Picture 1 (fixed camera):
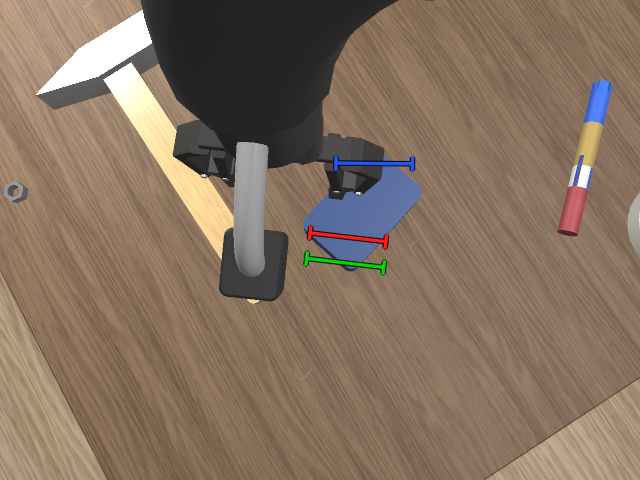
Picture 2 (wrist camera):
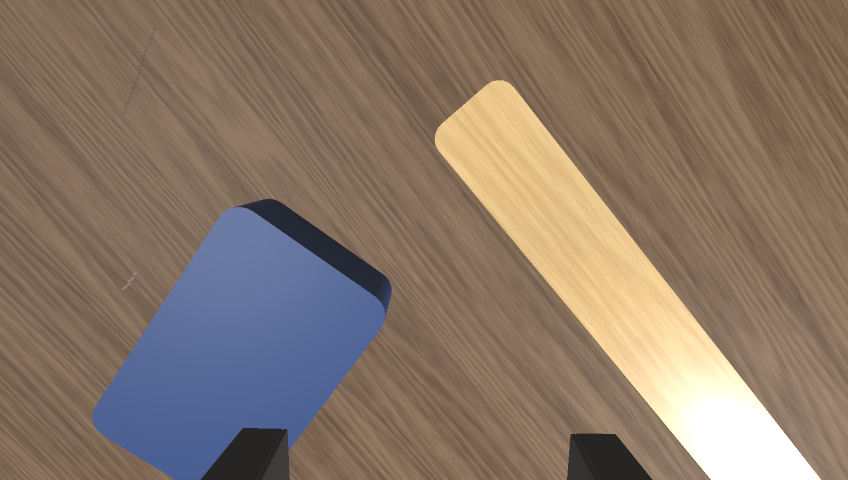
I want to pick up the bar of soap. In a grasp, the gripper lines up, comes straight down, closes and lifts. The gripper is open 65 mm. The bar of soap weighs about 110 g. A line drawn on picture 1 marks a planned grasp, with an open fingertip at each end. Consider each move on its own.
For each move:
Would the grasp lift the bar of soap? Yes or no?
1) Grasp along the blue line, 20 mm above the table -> No
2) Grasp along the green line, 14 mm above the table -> No
